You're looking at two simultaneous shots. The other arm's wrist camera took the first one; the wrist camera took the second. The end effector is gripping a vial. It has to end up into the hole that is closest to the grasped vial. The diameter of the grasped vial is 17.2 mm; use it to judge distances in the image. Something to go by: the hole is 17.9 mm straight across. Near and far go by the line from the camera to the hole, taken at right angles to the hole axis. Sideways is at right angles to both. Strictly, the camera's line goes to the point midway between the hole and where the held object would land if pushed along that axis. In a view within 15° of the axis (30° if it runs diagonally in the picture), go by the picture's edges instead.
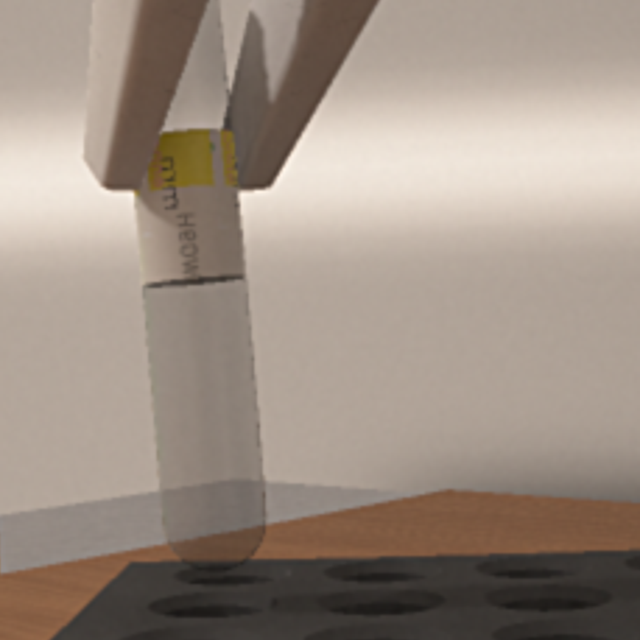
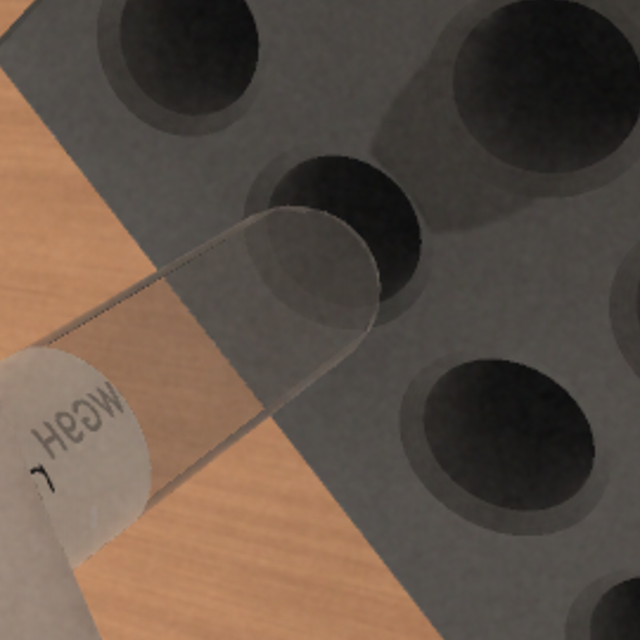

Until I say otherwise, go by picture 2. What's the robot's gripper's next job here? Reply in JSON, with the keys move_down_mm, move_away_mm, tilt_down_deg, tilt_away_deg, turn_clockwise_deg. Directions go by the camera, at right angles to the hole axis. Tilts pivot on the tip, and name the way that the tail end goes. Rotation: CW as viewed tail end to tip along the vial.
{"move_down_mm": -1.9, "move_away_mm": 1.3, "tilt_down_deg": 3, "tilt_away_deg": -3, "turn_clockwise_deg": 0}
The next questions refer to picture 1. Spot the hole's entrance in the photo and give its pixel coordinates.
(212, 604)
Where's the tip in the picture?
(218, 570)
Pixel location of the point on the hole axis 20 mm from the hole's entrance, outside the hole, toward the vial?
(208, 485)
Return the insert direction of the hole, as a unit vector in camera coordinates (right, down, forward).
[0.05, 1.00, 0.08]
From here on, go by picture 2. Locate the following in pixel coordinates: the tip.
(331, 262)
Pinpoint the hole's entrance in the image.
(334, 237)
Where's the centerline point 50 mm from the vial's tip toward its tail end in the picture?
(46, 455)
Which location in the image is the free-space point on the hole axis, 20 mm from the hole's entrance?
(253, 302)
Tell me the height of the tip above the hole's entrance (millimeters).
6.0 mm
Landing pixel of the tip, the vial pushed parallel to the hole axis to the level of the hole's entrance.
(353, 244)
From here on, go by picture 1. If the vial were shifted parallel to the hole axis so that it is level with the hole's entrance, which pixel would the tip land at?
(219, 606)
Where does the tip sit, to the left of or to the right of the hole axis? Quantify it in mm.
right, 1.2 mm
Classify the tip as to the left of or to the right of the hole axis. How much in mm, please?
right, 1.2 mm
